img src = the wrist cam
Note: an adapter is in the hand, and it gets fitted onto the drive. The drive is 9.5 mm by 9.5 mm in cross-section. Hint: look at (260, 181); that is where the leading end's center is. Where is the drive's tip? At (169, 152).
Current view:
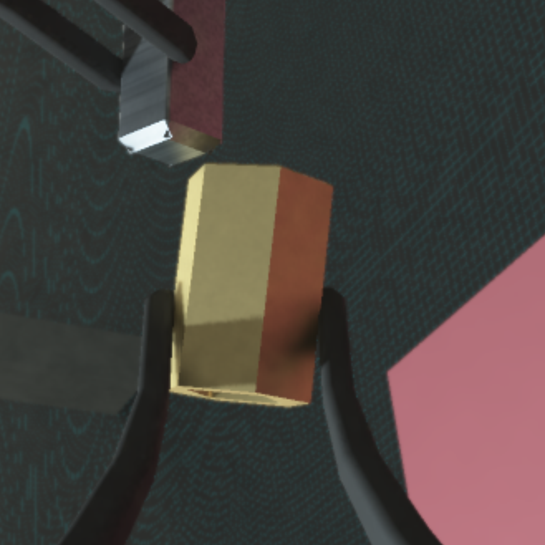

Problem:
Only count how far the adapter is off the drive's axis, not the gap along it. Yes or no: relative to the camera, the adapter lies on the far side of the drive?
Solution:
Yes
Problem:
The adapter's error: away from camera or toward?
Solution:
Away from the camera.
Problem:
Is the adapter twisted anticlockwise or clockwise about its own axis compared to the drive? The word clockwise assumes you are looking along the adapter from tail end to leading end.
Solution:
clockwise
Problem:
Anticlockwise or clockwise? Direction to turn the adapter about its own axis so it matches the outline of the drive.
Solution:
anticlockwise
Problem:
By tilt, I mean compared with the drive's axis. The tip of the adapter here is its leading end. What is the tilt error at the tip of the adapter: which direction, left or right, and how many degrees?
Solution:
Right, 5.4°
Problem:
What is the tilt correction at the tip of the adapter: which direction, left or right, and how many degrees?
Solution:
Left, 5.4°
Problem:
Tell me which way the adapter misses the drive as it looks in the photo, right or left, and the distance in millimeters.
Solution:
Right, 11.4 millimeters
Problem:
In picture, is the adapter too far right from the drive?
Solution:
Yes
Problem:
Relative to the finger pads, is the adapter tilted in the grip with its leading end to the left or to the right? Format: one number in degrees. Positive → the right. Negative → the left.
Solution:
7.1
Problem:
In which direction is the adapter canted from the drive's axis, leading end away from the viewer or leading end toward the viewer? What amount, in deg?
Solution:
toward, 6.4 degrees
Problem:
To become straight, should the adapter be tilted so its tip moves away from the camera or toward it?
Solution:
It should be tilted so its tip moves away from the camera.
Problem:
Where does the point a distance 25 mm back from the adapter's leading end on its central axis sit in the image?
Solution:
(237, 375)
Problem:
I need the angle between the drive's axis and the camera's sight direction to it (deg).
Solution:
68.4 degrees
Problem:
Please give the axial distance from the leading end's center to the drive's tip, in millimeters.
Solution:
1.3 mm
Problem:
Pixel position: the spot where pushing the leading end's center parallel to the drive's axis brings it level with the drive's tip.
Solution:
(260, 171)
